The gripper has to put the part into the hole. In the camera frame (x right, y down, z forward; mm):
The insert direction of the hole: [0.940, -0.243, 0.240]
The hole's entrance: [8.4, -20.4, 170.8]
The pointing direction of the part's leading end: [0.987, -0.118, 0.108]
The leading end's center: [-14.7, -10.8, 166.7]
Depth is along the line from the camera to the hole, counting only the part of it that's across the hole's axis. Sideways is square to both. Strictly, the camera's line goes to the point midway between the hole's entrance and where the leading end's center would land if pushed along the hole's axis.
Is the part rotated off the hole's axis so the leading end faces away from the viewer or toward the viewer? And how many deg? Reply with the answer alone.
8° toward
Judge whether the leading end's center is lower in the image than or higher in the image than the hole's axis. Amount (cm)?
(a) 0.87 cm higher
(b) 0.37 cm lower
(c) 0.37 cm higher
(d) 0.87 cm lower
b
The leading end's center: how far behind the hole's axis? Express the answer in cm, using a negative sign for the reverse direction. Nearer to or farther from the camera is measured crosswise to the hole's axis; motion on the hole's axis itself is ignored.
0.16
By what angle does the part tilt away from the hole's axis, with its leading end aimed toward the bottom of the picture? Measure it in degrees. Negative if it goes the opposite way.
7
